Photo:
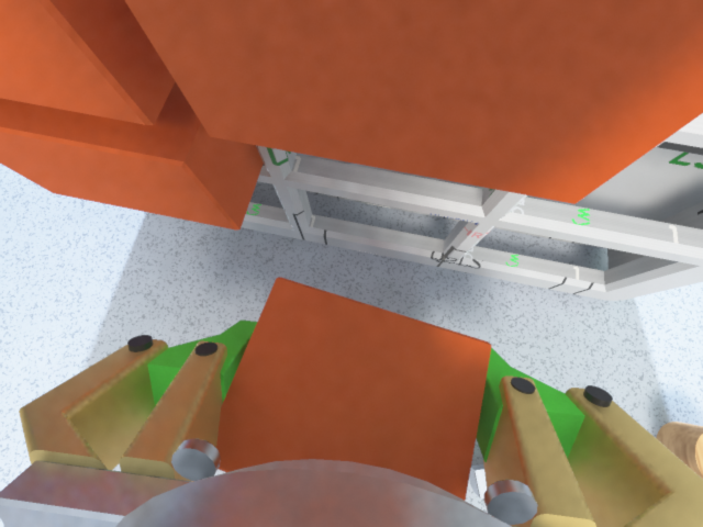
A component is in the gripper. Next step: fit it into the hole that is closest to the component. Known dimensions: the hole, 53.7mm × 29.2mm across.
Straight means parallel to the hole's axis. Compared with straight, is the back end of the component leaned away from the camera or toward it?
Toward the camera

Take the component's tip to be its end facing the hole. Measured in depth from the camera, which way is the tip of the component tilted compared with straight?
Away from the camera

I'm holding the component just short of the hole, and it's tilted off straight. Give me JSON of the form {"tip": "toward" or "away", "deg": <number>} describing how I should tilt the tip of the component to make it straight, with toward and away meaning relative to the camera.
{"tip": "toward", "deg": 2}

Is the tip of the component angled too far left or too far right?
Too far right

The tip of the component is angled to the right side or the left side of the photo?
It is angled to the right side.

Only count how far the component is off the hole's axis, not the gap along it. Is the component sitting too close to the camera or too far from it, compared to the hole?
Too close

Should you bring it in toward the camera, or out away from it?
Out away from it

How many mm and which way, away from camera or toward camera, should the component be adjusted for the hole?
10.8 mm away from the camera.

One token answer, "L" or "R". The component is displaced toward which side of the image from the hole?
R

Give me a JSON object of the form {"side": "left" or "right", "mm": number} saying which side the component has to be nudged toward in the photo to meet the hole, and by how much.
{"side": "left", "mm": 5.3}

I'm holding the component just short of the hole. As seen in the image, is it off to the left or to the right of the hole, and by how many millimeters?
To the right, 5.3 mm
